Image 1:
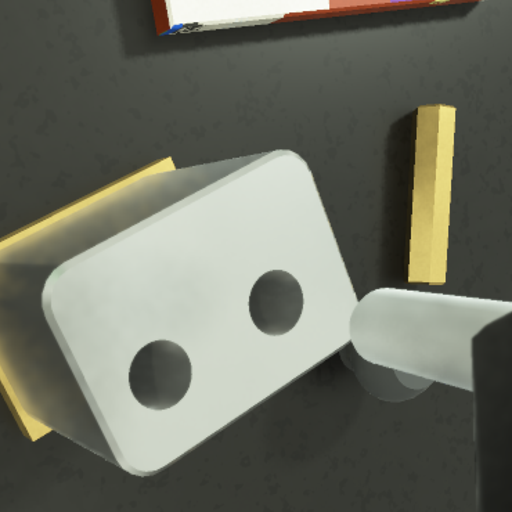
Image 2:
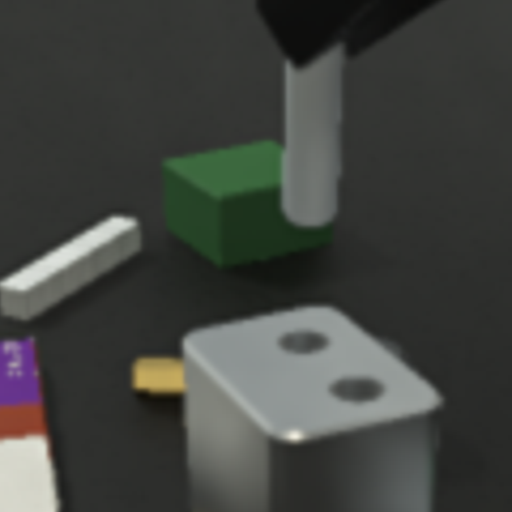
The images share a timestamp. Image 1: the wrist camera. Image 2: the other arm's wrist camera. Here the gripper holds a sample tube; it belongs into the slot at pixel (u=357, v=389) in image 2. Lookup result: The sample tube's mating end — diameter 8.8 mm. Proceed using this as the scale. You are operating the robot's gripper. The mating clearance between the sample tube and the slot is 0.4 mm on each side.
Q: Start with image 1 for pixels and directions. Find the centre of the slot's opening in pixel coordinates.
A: [160, 375]
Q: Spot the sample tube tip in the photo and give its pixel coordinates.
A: [379, 325]
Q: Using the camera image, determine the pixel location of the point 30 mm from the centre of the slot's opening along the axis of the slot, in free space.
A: [294, 413]
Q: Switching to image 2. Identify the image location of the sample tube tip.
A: [310, 213]
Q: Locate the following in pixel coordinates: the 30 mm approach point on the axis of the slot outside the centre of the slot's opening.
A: [360, 216]
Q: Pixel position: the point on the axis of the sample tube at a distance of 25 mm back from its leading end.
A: [313, 71]
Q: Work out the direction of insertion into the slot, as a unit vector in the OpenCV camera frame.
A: [0.02, 0.82, 0.57]
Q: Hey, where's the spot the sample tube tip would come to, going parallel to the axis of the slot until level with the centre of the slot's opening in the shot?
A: [310, 348]
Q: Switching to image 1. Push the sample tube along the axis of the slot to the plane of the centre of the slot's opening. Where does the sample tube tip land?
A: [260, 312]
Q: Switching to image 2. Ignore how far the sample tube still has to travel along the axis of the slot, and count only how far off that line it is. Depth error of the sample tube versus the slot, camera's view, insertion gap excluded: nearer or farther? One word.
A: farther
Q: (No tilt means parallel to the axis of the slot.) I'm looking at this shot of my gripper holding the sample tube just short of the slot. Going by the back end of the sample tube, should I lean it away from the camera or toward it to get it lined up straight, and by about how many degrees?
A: Away from the camera, 11°
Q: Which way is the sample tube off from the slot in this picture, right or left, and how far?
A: Left, 8.2 mm
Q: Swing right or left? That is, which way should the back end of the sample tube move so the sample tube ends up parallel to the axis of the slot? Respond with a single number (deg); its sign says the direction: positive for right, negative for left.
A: -1
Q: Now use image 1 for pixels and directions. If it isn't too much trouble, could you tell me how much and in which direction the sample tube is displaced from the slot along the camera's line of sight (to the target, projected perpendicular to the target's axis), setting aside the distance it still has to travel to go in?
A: 13.9 mm away from the camera
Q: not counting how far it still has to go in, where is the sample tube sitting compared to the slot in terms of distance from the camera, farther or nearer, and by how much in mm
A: farther, 13.9 mm
